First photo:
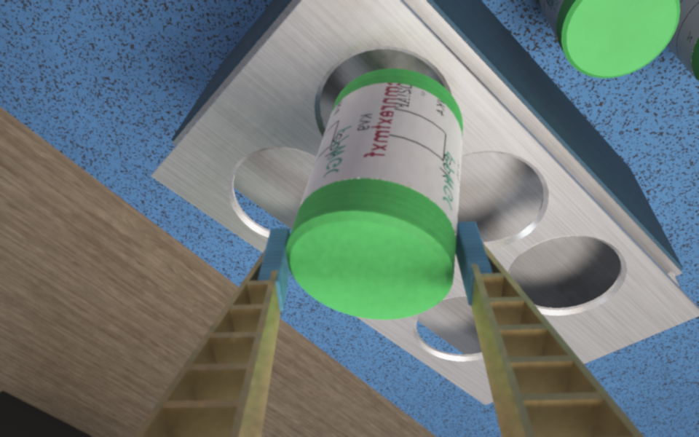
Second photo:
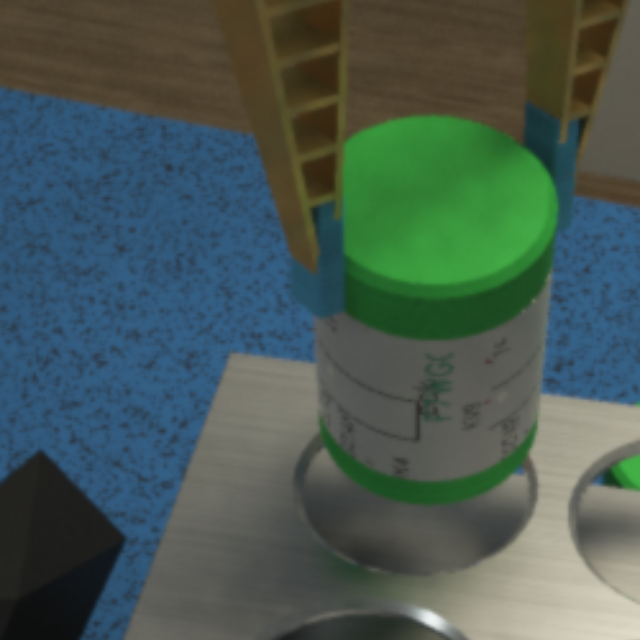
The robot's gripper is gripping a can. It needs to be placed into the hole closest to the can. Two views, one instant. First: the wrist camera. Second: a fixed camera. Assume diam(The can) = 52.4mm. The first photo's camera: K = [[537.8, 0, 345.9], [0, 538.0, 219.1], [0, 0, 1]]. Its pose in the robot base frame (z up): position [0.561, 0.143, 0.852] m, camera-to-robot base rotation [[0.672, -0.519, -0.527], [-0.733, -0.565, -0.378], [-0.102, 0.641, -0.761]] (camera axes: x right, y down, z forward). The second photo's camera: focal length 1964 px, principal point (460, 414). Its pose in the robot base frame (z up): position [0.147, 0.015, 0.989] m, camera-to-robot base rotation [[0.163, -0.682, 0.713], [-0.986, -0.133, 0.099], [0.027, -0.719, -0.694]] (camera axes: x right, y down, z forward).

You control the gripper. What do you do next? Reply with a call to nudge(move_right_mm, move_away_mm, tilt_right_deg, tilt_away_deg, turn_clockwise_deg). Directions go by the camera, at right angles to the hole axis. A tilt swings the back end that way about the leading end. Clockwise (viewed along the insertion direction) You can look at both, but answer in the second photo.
nudge(-2.7, -6.7, 0, 9, 0)
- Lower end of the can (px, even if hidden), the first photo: (396, 123)
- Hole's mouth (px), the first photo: (383, 113)
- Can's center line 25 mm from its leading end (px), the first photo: (388, 164)
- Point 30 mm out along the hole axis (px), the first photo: (379, 151)
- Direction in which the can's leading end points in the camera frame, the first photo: [0.18, -0.72, 0.67]
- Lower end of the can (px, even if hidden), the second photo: (428, 420)
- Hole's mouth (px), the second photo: (415, 483)
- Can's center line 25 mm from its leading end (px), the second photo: (429, 354)
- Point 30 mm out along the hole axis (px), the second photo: (417, 393)
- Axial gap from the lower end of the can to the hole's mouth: 15.1 mm
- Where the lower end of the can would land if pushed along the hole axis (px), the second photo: (427, 464)
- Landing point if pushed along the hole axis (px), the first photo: (397, 105)
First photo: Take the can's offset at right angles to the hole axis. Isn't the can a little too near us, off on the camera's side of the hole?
Yes
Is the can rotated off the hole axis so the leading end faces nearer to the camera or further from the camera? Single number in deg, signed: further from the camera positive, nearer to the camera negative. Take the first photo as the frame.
-7
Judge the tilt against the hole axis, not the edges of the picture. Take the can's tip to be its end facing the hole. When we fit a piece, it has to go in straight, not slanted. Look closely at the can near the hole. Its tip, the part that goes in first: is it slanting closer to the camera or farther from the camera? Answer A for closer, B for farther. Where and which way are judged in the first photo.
A
